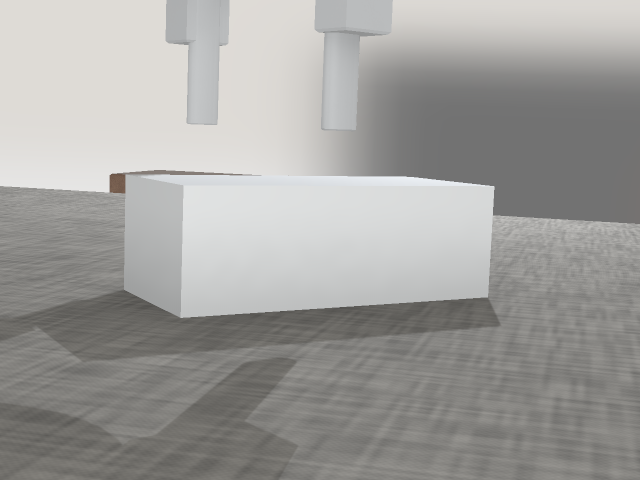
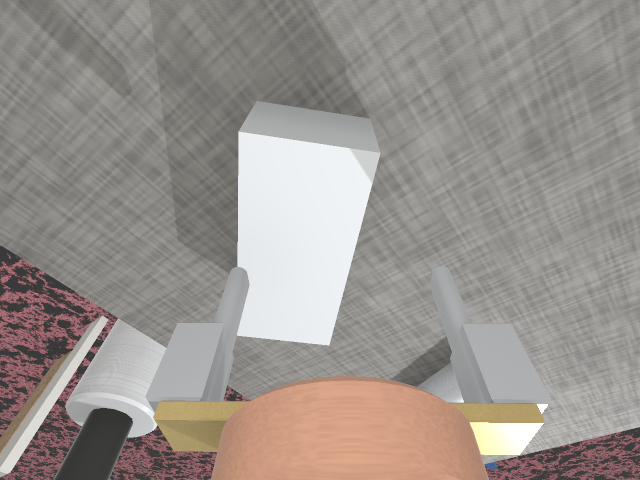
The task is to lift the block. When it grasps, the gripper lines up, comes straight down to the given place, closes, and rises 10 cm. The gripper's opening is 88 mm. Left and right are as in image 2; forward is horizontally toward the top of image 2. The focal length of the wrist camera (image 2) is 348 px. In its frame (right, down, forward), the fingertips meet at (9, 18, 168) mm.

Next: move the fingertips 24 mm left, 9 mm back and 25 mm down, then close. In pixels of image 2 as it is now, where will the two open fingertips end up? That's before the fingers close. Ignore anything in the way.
(215, 258) and (372, 257)

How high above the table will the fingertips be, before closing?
42 mm

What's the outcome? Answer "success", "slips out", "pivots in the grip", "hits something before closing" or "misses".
success

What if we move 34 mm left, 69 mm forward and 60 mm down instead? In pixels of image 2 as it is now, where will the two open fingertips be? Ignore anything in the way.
(187, 96) and (360, 93)

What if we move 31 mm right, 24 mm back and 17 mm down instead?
(313, 288) and (470, 288)

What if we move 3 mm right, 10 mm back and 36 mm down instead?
(266, 247) and (417, 247)
